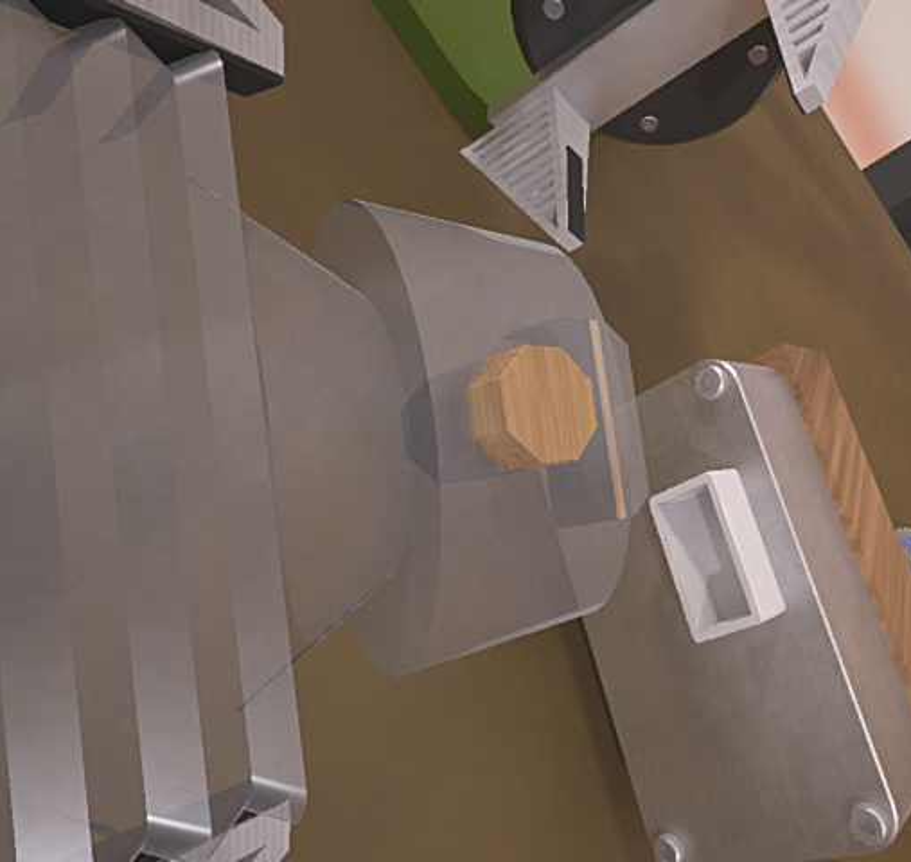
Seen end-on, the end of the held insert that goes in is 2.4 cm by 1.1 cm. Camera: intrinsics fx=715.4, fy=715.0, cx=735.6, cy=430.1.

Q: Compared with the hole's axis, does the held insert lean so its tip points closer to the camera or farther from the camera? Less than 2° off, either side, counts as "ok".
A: closer
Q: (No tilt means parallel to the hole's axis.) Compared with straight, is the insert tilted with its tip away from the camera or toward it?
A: It's tilted with its tip toward the camera.
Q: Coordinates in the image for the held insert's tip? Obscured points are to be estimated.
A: [613, 424]
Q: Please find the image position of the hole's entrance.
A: [702, 557]
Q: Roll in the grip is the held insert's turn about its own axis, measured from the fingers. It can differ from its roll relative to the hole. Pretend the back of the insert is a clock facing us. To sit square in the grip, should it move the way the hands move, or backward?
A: It should move the way the hands move, 9°.
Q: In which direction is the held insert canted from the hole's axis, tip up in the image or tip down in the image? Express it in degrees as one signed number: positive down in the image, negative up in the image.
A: -1
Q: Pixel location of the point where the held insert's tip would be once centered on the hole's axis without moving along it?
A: [546, 603]
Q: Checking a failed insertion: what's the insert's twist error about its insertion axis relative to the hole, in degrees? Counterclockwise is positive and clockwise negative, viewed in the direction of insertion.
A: -13°
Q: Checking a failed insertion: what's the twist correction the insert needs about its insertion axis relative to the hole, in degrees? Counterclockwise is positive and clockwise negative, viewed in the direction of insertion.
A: 13°
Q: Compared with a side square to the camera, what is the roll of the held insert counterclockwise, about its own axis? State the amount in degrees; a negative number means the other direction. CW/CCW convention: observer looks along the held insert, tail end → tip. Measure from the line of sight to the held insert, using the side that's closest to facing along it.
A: 8
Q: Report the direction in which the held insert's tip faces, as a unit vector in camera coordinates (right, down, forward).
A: [0.56, -0.04, 0.83]
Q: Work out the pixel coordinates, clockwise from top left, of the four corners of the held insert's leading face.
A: [579, 359], [627, 344], [649, 494], [599, 502]
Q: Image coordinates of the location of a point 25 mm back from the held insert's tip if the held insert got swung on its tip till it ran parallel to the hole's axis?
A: [452, 424]
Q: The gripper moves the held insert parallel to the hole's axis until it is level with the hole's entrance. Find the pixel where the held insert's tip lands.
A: [758, 424]
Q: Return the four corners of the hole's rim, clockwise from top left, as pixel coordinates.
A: [656, 505], [706, 482], [752, 615], [698, 632]
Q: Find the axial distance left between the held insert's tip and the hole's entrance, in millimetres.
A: 40
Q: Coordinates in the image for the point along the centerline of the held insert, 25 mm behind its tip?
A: [442, 431]
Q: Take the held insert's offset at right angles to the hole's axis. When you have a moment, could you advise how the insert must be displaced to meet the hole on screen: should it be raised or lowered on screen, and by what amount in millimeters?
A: Lowered, 22 mm
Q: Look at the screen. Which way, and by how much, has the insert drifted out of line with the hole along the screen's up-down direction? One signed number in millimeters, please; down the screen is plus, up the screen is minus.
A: -22 mm
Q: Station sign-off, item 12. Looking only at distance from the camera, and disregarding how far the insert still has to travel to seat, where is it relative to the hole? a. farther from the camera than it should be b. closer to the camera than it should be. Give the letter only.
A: b
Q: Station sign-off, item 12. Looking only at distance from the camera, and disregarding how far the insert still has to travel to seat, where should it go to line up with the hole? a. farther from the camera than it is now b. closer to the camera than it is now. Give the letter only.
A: a
